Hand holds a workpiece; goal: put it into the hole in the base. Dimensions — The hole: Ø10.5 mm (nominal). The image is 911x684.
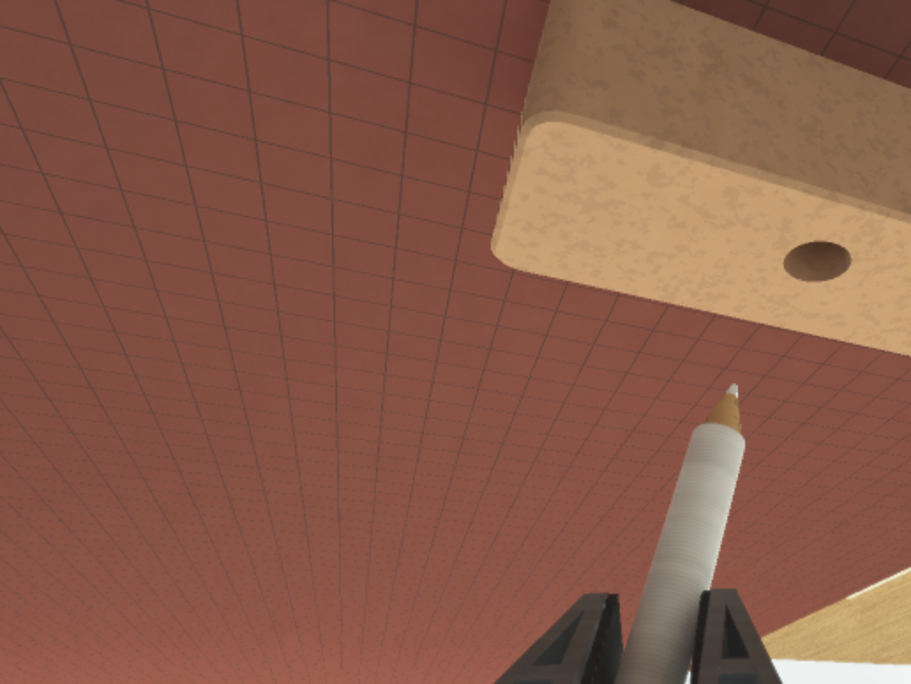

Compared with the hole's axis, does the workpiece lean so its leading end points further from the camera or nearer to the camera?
further
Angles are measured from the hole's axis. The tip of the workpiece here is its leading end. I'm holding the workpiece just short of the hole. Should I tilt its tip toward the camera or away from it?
Toward the camera.
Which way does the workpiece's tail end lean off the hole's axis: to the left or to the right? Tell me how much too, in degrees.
12° left
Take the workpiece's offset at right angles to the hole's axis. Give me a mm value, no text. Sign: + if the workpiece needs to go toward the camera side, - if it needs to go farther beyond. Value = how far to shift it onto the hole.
4.4
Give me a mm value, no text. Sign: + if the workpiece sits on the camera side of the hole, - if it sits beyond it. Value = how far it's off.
-4.4
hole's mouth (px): [817, 262]
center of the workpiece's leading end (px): [734, 385]
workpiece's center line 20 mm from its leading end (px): [699, 509]
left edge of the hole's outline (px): [783, 263]
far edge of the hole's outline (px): [816, 281]
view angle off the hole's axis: 54°
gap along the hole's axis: 18.1 mm
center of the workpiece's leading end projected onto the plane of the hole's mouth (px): [733, 282]
